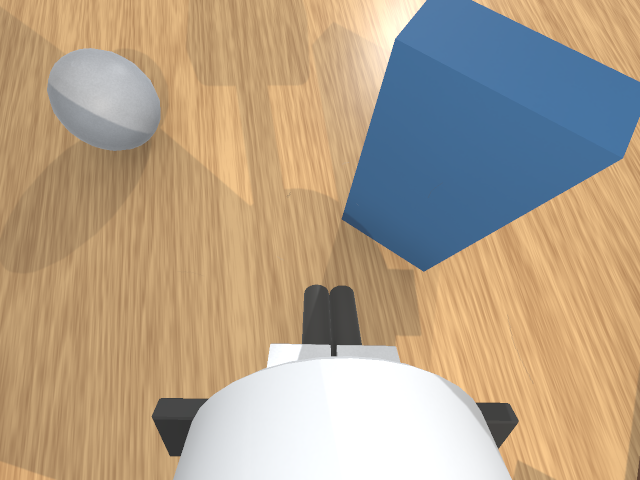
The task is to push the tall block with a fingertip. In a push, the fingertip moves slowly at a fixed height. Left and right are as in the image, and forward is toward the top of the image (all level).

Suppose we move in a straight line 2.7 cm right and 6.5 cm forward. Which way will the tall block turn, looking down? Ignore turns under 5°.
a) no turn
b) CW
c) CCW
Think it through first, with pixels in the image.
The push goes from (328, 297) to (378, 174).
In the image, it goes mostly up.
The center of mass is at (428, 182). Projected to the push's height, it's at (399, 219).
The push's line passes left of the center of mass.
Pushing up, left of the center of mass, turns it clockwise.
Answer: b

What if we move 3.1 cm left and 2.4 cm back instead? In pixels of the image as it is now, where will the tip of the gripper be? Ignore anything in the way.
(258, 352)
